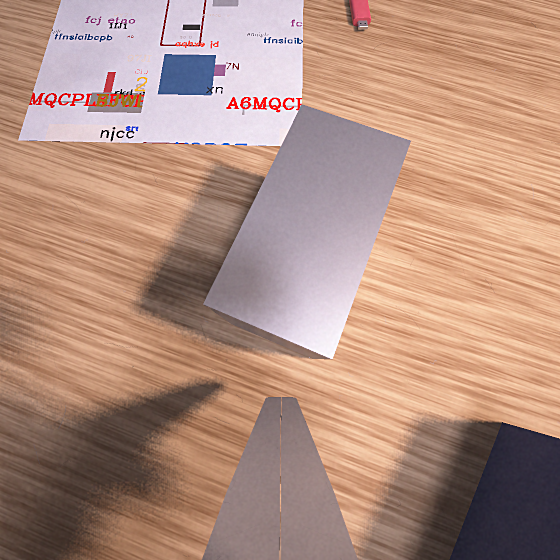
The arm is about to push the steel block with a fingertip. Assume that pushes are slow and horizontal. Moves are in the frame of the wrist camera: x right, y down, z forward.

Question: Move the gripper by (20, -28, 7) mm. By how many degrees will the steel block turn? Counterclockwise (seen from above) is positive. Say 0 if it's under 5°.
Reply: 8

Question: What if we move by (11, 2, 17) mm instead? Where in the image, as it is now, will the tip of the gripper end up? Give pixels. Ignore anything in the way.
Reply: (302, 391)

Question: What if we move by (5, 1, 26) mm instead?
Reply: (289, 381)

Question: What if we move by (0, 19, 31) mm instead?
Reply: (280, 413)

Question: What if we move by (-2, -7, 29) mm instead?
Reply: (277, 365)

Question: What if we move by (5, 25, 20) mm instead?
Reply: (290, 434)

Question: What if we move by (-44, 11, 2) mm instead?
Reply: (181, 425)

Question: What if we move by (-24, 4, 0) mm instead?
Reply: (225, 410)
